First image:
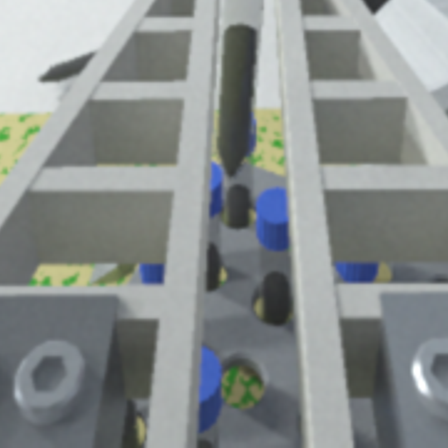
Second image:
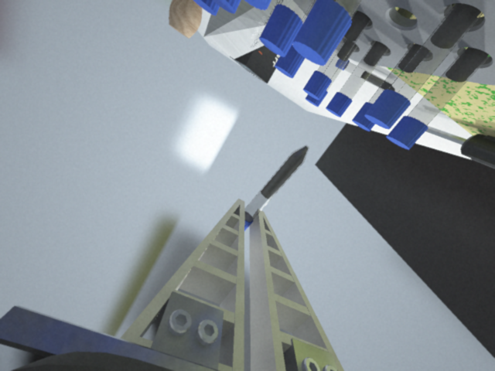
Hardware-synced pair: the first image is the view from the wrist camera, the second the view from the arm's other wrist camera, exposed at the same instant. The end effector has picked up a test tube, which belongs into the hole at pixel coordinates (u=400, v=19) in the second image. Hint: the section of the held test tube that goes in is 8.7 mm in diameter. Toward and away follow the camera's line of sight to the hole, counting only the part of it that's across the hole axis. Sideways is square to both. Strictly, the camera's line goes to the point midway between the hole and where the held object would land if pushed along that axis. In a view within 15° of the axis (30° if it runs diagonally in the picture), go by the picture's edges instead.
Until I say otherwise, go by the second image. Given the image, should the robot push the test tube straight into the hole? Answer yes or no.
No. Tilt the test tube's tail end 5 degrees right and 4 degrees towards the camera, pivoting on its tip. Shift the test tube 8.8 mm towards the camera. Then slide it straight in.
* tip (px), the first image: (230, 177)
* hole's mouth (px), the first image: (242, 380)
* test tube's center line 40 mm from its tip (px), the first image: (241, 27)
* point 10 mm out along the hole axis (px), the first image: (241, 356)
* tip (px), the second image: (307, 145)
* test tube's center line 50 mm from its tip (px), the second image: (254, 207)
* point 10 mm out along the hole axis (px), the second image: (383, 44)
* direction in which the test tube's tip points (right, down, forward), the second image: [0.57, -0.71, -0.41]
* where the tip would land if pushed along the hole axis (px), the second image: (391, 28)
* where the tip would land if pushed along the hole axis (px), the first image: (233, 345)

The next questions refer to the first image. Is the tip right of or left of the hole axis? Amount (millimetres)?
left, 2.0 mm

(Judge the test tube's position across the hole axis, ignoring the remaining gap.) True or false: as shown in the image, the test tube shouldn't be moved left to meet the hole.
True

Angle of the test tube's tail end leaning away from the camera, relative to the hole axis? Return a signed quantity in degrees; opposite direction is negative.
5

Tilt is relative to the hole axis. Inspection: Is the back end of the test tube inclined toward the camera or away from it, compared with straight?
The back end is inclined 5° away from the camera.
